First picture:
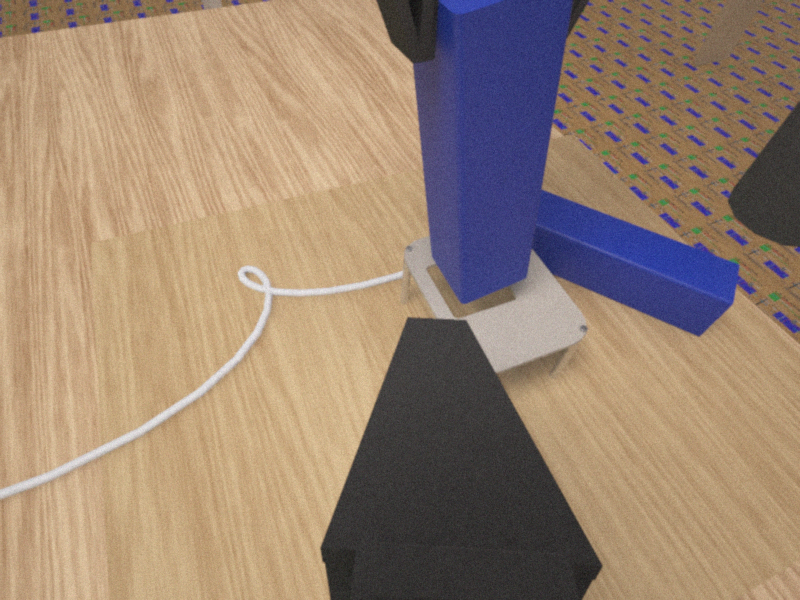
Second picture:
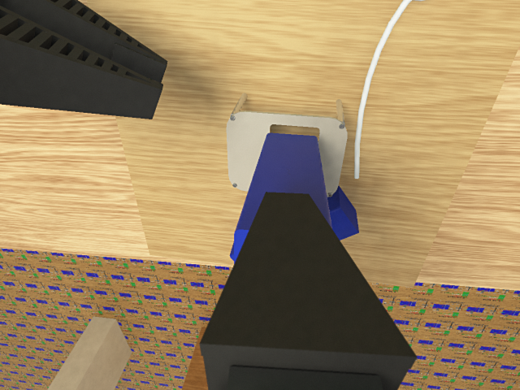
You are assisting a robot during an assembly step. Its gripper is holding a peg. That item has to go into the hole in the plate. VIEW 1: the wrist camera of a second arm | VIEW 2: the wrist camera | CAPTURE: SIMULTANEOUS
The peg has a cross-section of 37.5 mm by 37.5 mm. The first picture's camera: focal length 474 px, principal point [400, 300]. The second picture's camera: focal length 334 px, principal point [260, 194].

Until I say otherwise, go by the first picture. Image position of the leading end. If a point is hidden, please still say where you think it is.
[478, 265]

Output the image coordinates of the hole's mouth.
[470, 282]

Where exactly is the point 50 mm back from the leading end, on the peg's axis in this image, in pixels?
[479, 192]

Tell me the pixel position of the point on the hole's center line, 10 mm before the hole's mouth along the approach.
[473, 270]

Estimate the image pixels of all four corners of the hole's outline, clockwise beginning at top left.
[424, 267], [484, 249], [518, 298], [455, 319]

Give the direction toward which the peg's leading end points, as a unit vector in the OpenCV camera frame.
[0.12, 0.57, 0.81]

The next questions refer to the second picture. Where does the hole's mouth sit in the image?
[293, 148]

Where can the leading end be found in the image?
[290, 158]

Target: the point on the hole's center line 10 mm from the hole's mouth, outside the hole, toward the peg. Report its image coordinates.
[292, 154]

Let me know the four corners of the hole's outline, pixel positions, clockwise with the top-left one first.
[270, 124], [320, 127], [314, 171], [268, 166]

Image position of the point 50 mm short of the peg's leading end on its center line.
[287, 185]

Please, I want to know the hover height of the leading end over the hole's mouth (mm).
15.6 mm

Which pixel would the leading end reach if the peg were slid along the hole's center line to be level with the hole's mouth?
[291, 148]

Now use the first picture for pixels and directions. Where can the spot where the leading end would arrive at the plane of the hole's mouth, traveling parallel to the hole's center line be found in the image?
[472, 284]

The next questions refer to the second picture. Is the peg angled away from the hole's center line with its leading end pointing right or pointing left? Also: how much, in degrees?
left, 1 deg

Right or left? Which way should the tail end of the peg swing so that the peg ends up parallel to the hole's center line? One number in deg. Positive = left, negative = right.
1

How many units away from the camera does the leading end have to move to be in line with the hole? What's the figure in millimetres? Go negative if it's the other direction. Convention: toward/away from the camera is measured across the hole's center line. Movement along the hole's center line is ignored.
-0.7

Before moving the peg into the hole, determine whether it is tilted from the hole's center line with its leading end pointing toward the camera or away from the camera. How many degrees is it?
away, 10 deg

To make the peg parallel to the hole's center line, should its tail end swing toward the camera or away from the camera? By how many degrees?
away, 10 deg
